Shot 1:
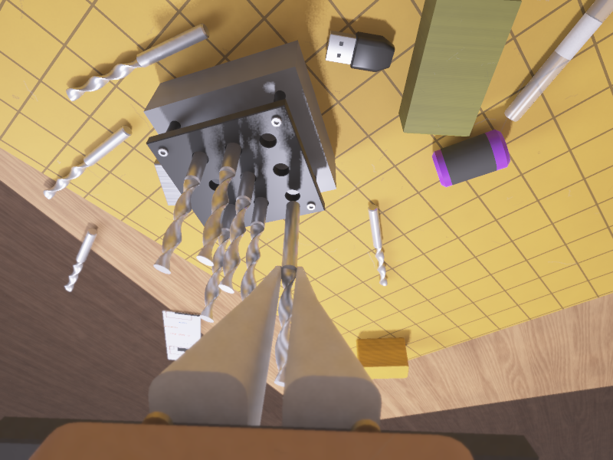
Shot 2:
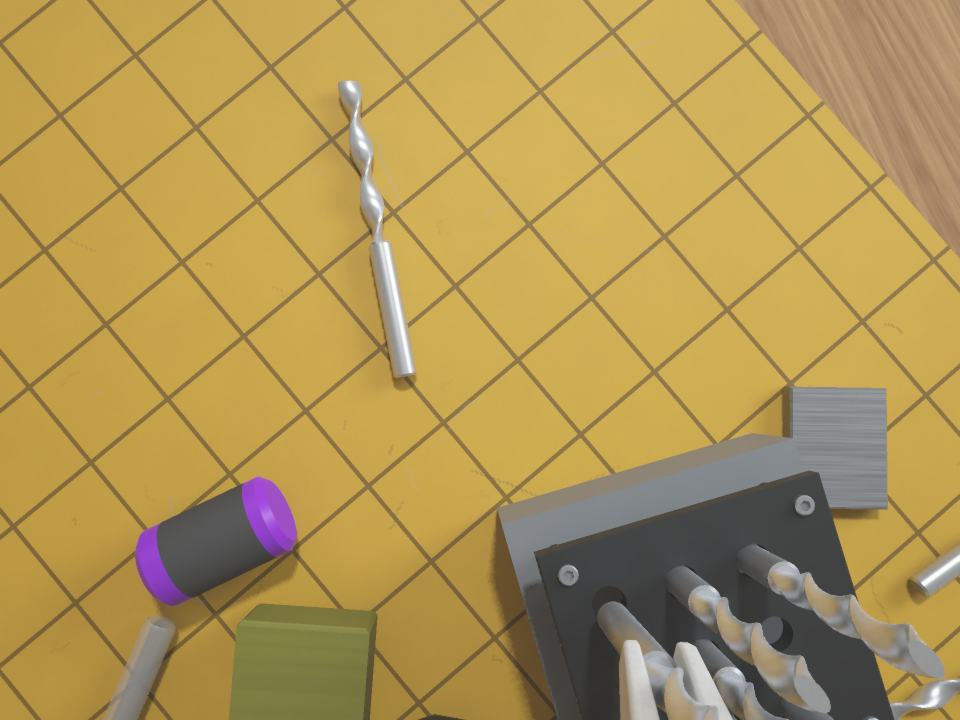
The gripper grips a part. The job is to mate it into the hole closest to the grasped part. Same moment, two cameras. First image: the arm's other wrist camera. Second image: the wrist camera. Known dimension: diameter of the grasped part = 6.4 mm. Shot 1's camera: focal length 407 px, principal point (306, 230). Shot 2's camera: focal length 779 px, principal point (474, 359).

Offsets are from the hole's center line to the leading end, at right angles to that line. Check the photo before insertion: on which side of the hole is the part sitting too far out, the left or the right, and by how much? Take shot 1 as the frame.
The right, 0.7 mm
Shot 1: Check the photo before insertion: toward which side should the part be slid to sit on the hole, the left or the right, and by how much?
The left, 0.7 mm
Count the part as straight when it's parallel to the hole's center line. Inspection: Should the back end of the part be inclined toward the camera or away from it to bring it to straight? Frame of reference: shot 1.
The back end should be inclined 3° toward the camera.
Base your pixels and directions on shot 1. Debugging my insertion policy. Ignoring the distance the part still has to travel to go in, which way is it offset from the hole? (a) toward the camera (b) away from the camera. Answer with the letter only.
a
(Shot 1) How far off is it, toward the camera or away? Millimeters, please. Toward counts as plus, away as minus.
+0.8 mm
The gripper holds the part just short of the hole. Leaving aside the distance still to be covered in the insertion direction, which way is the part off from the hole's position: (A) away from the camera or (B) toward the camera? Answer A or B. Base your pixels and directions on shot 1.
B
